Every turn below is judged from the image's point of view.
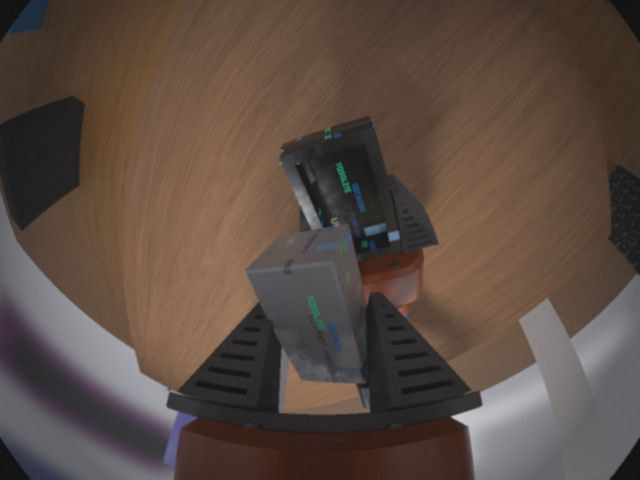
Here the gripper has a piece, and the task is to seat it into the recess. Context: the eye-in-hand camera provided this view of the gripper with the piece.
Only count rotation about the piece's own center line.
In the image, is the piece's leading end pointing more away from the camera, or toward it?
away
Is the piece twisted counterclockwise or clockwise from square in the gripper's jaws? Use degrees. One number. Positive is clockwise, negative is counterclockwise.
-15
